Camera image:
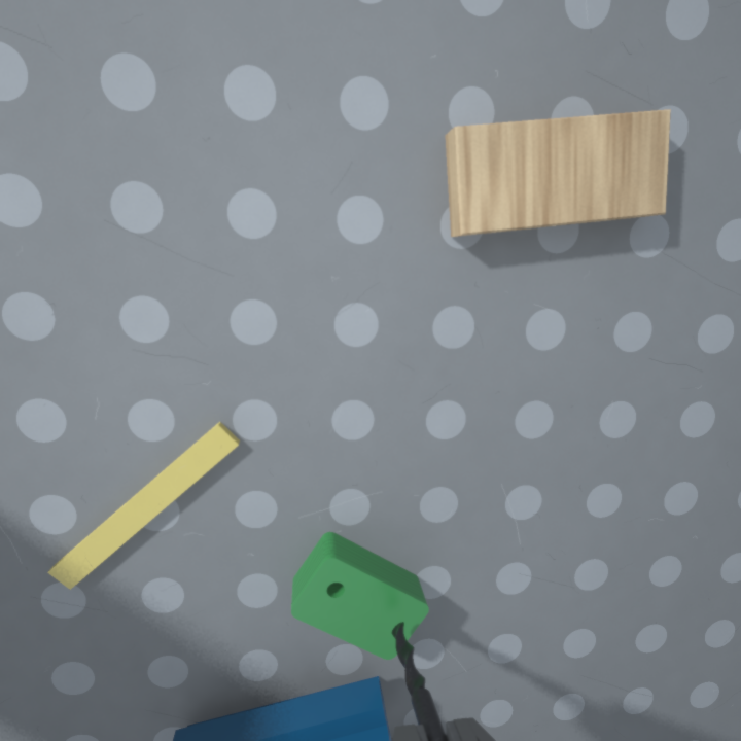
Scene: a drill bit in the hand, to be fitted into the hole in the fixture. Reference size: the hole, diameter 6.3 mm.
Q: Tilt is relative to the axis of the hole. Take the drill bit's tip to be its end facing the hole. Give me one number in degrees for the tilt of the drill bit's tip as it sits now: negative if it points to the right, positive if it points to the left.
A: +2°

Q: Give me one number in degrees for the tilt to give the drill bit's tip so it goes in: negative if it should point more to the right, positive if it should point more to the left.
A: -2°

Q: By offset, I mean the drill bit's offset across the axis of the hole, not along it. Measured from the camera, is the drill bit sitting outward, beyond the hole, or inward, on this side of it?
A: Outward

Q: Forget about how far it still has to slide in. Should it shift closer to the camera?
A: Yes

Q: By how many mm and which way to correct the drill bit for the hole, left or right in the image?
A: 19.5 mm left

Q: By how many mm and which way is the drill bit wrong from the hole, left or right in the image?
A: 19.5 mm right

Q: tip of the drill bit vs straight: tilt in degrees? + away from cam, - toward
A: +11°

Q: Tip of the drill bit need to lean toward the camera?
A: Yes

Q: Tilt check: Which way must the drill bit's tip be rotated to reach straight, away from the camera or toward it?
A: The tip must be rotated 11° toward the camera.
